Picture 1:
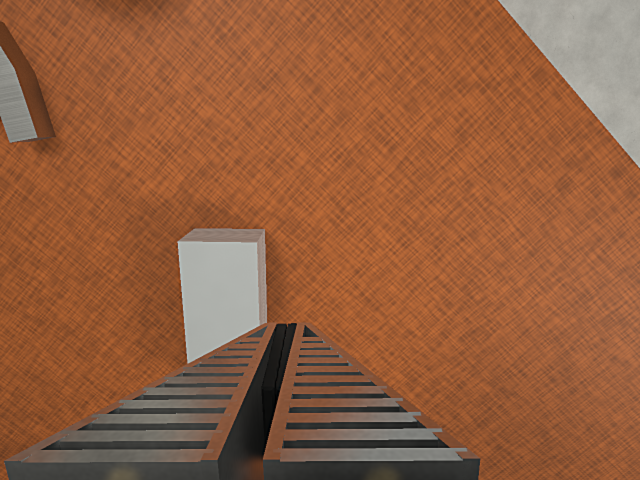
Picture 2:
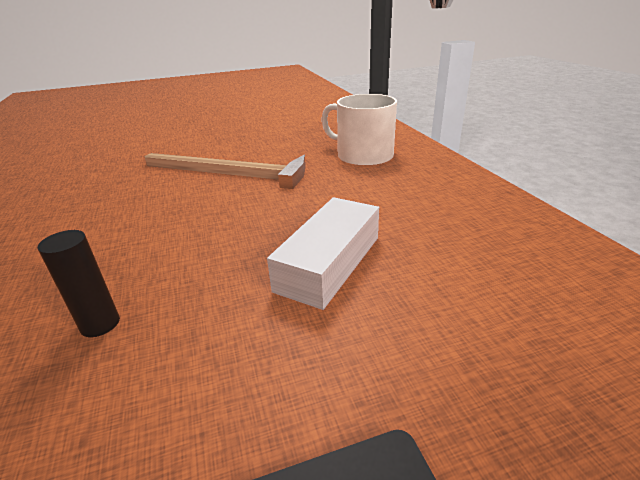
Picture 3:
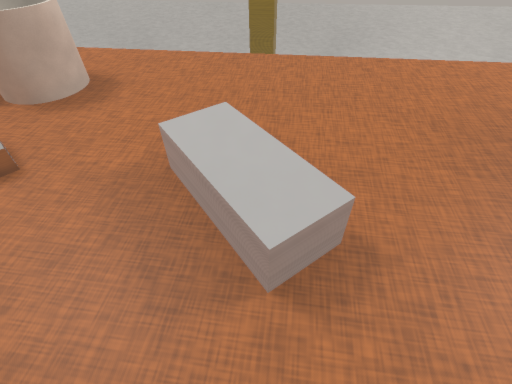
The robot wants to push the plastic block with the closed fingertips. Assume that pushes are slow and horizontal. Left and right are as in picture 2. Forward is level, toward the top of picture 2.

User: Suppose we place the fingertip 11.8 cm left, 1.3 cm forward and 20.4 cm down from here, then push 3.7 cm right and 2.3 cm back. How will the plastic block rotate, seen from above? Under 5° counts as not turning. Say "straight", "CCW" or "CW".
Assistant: CW
